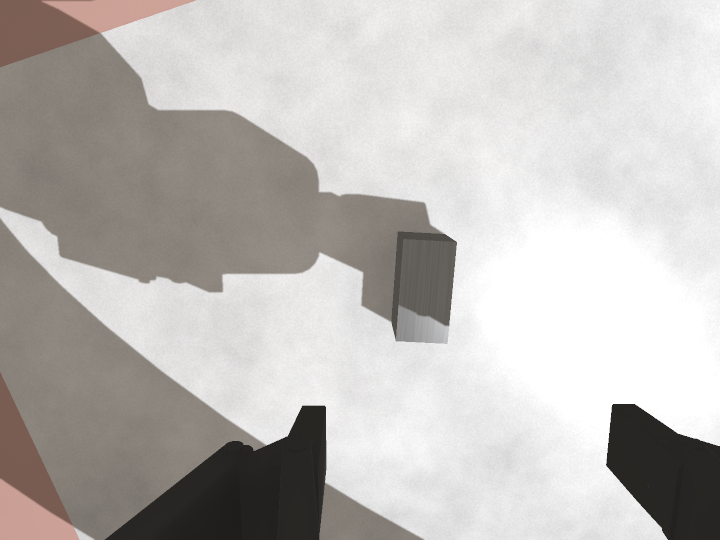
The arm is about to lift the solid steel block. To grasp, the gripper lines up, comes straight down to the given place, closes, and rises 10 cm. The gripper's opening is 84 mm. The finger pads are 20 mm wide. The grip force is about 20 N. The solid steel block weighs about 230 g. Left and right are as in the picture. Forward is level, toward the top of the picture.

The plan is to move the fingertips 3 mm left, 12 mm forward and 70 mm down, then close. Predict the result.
The fingers miss it, and close on air.

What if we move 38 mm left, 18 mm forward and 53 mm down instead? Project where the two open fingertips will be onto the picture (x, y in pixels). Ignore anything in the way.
[235, 326] and [449, 326]

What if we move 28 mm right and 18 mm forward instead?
[420, 380] and [708, 379]

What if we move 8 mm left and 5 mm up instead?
[296, 446] and [589, 444]

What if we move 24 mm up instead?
[320, 486] and [656, 484]

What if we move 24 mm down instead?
[330, 402] and [575, 400]

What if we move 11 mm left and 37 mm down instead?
[301, 385] and [529, 384]
